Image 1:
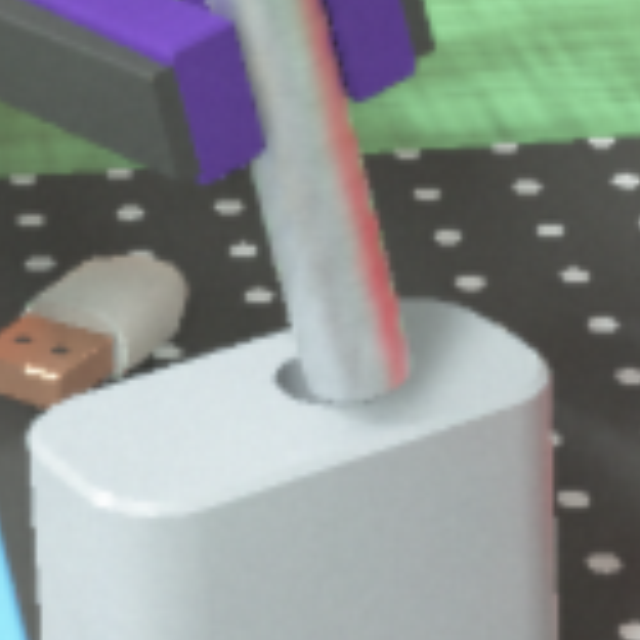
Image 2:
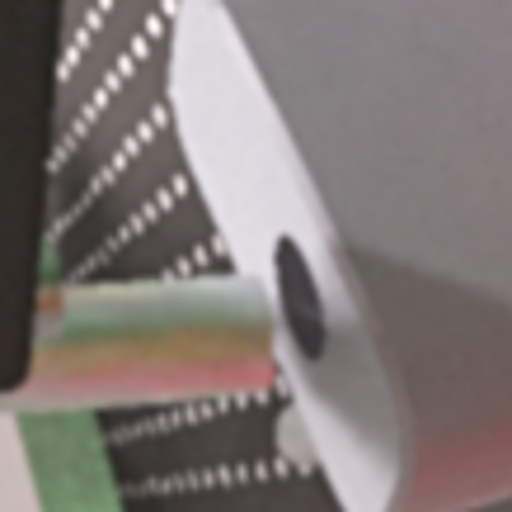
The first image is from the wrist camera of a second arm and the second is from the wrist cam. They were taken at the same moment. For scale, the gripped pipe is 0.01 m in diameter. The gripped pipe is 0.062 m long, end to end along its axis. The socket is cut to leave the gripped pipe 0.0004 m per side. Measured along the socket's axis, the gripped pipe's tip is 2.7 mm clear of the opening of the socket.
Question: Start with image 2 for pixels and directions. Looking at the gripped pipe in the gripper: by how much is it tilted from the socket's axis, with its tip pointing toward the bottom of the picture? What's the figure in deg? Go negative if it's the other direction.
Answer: 11
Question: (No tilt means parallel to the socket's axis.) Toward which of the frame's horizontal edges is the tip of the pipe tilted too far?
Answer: Toward the bottom edge
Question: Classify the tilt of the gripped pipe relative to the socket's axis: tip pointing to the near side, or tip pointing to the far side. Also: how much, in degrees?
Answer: 3° to the near side
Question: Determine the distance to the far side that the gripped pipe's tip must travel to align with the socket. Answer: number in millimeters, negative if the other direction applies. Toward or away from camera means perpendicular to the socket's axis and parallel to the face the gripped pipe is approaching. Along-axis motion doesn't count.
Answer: -4.1
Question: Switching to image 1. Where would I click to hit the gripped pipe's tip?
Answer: (359, 371)
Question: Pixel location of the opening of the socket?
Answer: (332, 378)
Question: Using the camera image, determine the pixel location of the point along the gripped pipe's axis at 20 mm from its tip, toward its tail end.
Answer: (310, 179)
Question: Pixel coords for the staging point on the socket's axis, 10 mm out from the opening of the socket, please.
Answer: (327, 279)
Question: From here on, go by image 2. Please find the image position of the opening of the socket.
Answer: (298, 297)
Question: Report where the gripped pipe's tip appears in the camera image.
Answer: (260, 334)
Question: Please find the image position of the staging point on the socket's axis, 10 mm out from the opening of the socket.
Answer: (185, 328)
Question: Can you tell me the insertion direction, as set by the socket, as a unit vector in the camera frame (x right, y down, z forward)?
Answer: [0.96, -0.25, 0.10]
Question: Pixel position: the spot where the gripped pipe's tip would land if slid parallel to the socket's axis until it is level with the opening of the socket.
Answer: (290, 325)
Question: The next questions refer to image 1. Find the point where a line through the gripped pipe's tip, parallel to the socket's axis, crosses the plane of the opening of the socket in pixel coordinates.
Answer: (360, 398)
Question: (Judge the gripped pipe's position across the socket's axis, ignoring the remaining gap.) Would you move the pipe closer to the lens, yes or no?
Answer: No
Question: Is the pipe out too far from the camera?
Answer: No
